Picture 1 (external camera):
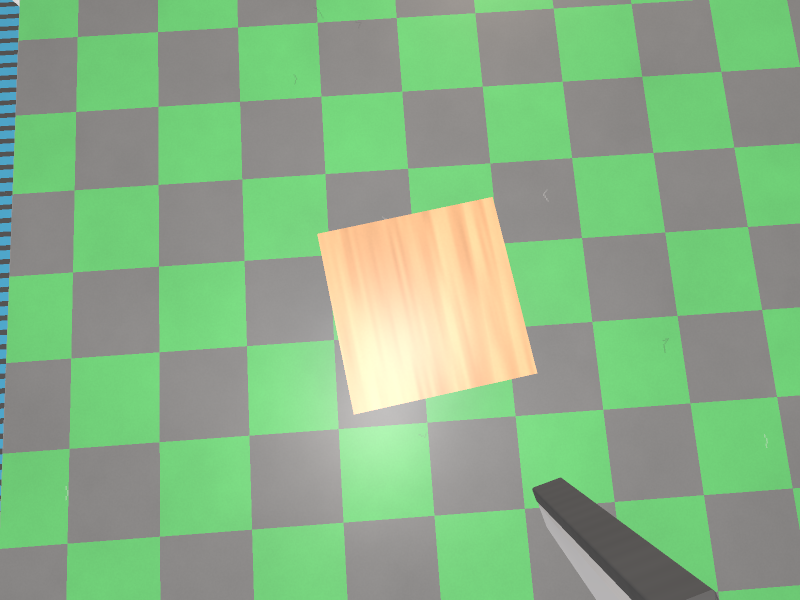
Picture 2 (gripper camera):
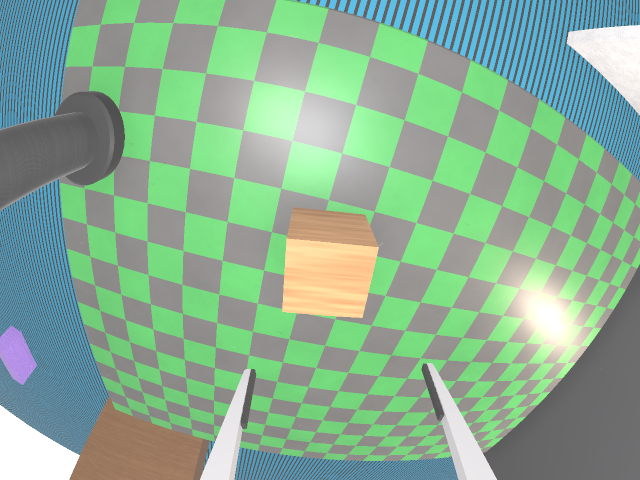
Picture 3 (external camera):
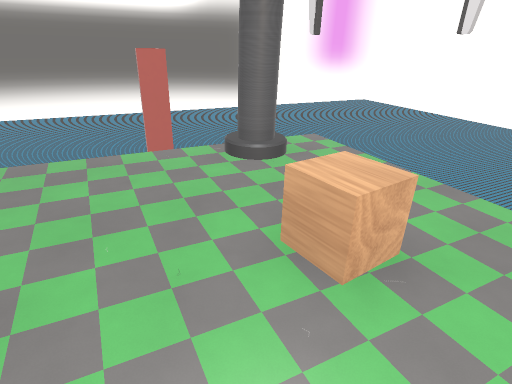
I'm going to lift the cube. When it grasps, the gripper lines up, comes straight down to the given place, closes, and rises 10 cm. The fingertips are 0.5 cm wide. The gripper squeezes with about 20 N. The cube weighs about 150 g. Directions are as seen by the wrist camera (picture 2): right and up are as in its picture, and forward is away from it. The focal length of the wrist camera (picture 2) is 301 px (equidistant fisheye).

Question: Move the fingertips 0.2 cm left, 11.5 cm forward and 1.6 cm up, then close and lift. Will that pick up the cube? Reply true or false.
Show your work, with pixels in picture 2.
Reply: Open fingertips: (280, 298) and (378, 296)
Their height above the table: 3.5 cm
Way in: clear.
The fingers overlap it by 2.8 cm from their tips.
They meet a corner or a slope.
That's too steep for friction to hold.
Answer: false
